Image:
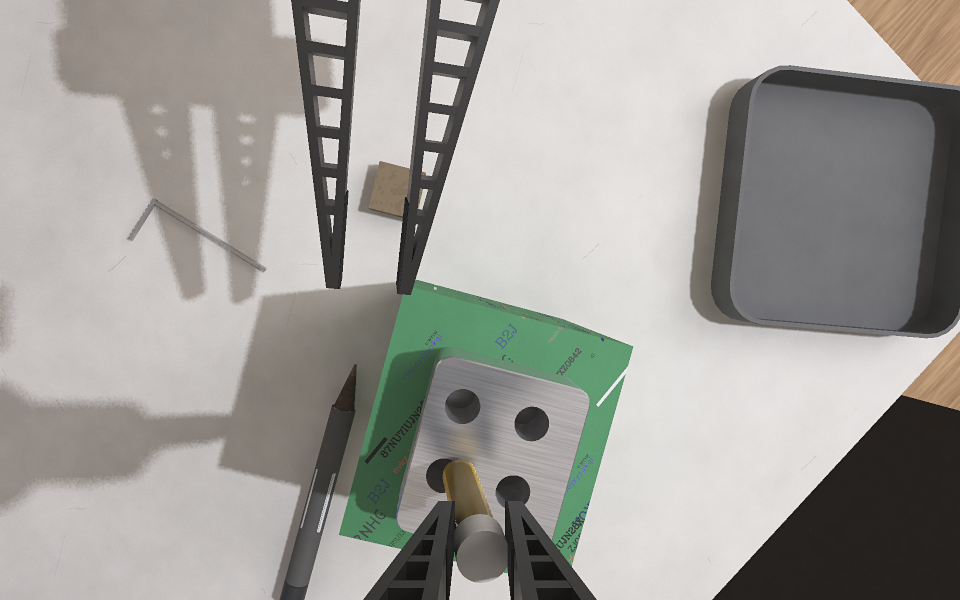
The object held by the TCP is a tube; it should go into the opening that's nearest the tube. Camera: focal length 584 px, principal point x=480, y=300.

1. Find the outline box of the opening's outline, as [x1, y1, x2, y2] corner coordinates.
[426, 458, 461, 493]
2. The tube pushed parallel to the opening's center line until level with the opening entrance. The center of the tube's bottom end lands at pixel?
x=458, y=472
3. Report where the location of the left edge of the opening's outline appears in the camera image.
x=426, y=477
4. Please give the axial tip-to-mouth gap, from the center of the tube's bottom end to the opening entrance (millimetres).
2
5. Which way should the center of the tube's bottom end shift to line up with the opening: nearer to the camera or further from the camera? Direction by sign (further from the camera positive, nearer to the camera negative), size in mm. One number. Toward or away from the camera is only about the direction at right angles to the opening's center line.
1
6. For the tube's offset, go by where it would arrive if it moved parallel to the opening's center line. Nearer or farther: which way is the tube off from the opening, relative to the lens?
Nearer
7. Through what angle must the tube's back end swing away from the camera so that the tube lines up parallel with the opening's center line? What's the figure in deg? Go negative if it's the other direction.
-4
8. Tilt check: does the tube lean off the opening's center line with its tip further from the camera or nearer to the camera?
Nearer
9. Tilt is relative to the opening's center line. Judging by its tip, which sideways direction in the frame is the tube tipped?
Left
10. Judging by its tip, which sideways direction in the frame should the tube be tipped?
Right
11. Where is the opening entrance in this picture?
x=443, y=475
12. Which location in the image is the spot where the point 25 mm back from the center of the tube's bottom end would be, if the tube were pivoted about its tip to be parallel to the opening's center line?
x=462, y=504
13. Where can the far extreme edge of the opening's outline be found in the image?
x=445, y=493
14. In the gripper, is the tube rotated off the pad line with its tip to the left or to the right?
Left
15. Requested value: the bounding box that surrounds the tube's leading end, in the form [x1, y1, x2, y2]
[444, 459, 474, 488]
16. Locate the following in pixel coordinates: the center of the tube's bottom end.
x=459, y=474
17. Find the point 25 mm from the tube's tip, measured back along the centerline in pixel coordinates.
x=469, y=508
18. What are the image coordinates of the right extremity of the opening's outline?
x=461, y=474
